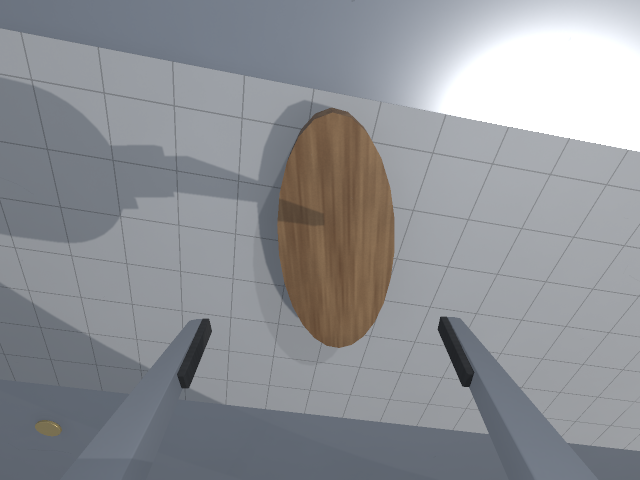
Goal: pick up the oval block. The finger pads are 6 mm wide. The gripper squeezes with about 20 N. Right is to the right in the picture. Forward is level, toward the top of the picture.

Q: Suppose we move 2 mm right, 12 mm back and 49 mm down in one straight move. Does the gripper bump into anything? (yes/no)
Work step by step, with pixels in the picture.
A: Path of the gripper's tip: (324, 323) to (328, 271)
Height above the table: 82 mm to 33 mm
Nothing is in the way.
Answer: no
